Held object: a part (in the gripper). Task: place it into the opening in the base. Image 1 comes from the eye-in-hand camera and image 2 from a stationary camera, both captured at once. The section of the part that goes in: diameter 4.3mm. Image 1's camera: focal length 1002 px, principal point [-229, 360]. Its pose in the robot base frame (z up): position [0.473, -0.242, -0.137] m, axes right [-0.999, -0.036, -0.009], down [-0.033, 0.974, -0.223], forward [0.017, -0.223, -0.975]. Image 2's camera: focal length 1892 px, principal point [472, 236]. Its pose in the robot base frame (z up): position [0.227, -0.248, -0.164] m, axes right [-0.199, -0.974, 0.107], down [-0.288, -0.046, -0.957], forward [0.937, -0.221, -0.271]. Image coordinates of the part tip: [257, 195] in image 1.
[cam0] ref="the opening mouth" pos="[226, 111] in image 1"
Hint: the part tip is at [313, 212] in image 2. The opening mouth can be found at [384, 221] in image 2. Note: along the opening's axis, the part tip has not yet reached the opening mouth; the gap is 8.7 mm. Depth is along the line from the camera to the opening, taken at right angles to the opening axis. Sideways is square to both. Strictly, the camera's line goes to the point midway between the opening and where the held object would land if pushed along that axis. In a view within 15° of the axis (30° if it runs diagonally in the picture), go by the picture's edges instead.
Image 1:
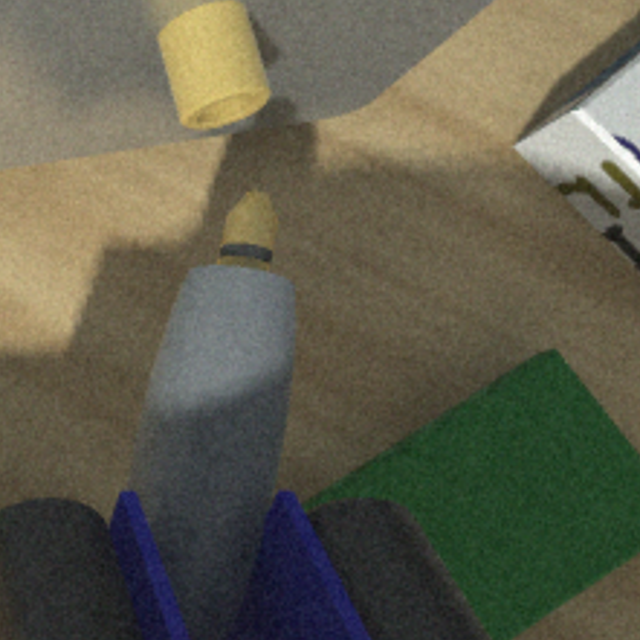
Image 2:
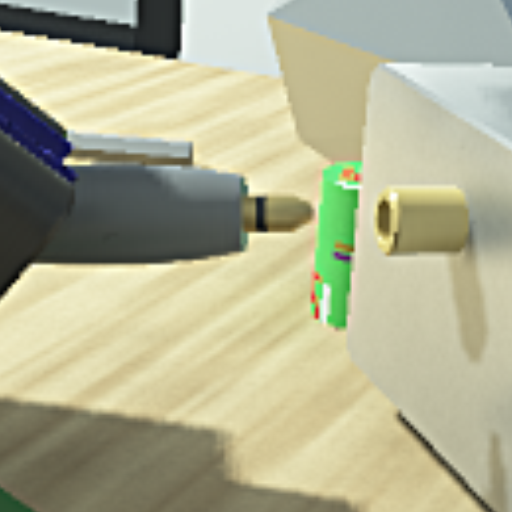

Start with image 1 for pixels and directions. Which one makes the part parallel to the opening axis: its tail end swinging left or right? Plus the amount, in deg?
right, 24°
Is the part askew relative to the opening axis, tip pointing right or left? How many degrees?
right, 24°
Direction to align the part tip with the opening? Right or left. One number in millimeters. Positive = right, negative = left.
-0.6
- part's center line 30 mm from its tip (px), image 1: [189, 528]
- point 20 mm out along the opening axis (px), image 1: [285, 320]
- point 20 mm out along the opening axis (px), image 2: [215, 222]
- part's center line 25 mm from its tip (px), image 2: [92, 215]
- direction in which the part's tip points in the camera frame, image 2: [1.00, -0.01, -0.01]
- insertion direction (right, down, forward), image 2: [0.92, -0.01, 0.40]
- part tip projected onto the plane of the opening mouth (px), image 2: [385, 212]
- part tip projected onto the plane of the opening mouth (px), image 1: [231, 105]
